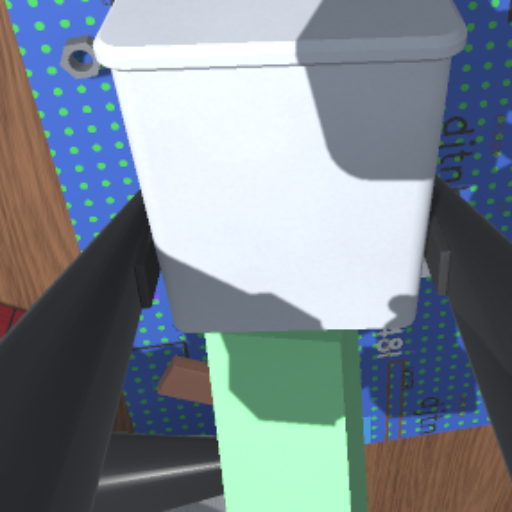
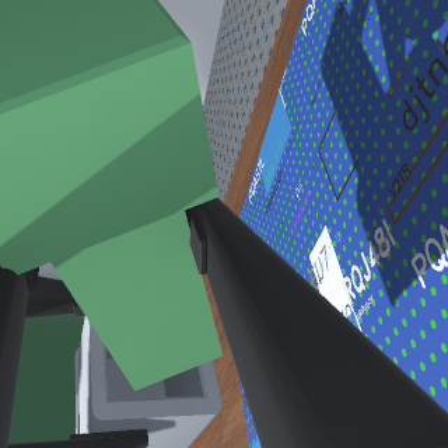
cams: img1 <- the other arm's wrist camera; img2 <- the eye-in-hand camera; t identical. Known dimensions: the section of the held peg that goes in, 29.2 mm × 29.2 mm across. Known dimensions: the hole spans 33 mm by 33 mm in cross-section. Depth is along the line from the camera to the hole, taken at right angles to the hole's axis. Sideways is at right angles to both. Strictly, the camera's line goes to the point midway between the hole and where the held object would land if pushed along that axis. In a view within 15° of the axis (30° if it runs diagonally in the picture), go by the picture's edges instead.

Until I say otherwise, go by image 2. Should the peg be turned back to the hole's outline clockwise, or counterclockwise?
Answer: clockwise
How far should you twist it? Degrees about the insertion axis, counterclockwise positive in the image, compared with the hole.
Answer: -11
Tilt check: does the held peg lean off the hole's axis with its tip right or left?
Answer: Right
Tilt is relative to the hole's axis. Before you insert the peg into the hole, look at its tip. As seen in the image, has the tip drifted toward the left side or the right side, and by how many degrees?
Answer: The right side, 19 degrees
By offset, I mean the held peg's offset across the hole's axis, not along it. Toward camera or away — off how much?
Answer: 2 mm toward the camera.
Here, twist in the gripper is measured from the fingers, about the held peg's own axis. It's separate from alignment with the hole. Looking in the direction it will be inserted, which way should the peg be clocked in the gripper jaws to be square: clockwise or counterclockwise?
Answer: Clockwise
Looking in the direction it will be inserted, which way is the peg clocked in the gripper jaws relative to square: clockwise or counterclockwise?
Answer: Counterclockwise
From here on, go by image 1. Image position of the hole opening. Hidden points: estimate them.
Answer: (293, 236)
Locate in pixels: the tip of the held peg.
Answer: (285, 298)
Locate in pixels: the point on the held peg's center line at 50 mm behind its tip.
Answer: (300, 474)
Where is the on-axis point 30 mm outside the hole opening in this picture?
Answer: (297, 321)
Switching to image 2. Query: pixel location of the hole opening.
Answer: (151, 346)
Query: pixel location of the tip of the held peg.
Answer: (163, 328)
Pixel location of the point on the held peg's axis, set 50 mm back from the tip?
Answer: (128, 247)
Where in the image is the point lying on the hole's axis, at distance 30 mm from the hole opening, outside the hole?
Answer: (167, 309)
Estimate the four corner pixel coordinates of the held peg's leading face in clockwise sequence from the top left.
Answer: (111, 305), (188, 275), (223, 355), (134, 391)
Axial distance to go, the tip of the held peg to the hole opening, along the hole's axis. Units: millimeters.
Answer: 21 mm
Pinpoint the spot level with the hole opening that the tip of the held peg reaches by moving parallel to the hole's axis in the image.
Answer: (152, 353)
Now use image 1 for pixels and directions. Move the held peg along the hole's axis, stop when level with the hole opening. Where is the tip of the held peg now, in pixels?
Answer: (281, 236)
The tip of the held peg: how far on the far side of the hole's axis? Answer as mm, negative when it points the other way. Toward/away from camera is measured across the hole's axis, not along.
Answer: 0
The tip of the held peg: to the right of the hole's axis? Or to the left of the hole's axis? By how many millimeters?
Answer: Left, 2 mm
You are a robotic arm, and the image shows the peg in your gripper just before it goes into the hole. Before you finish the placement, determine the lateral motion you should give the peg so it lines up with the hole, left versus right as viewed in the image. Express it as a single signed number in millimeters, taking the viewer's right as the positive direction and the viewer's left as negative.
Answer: +2 mm
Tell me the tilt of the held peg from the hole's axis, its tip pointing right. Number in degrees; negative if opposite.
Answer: -1
